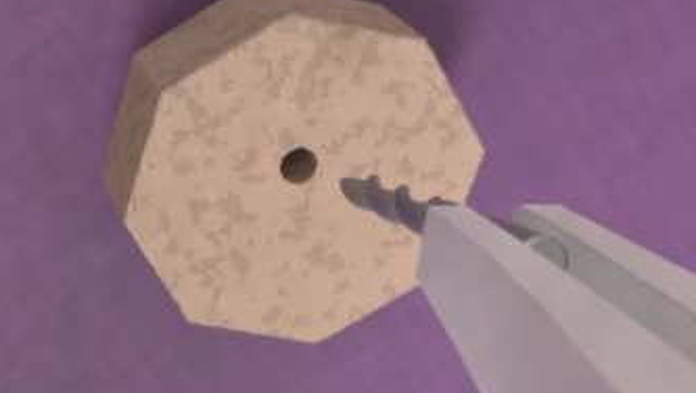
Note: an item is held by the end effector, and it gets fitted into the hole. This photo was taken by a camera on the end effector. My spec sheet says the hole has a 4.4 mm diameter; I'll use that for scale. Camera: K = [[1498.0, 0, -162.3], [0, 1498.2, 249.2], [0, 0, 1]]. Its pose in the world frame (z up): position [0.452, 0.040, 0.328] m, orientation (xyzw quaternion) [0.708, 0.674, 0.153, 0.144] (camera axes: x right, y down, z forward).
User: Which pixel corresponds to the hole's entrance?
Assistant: (299, 165)
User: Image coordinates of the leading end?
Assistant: (356, 186)
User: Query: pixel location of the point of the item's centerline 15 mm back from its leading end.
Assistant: (398, 203)
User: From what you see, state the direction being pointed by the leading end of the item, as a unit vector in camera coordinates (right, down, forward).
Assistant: [0.07, -0.15, 0.99]
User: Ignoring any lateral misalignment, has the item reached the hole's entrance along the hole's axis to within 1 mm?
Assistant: No
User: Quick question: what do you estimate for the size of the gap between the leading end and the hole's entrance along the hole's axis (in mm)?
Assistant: 13.3
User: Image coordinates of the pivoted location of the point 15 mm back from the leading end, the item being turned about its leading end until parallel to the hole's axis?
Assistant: (408, 243)
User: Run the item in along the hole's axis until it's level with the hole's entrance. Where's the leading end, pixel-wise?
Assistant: (317, 143)
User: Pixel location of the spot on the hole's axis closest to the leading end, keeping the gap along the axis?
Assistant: (336, 210)
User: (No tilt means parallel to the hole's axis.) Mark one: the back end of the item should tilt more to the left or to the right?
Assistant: right
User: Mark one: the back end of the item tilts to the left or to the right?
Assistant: left
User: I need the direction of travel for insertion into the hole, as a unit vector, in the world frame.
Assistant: [0.00, 0.00, -1.00]
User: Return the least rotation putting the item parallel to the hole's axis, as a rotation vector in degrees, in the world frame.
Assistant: [-5, 16, 0]
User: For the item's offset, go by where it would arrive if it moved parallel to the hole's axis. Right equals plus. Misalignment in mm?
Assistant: 1.8 mm
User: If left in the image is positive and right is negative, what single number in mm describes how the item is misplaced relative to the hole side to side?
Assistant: -1.8 mm
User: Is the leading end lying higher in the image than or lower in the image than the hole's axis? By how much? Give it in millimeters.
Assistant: 2.7 mm higher
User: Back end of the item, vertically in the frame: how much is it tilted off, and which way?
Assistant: 15°, up
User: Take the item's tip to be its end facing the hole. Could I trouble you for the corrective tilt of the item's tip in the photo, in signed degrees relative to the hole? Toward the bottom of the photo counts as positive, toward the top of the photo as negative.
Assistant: -15°
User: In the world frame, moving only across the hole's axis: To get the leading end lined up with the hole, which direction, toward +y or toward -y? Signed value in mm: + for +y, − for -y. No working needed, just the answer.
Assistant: -1.9
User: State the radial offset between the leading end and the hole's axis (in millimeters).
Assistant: 3.3
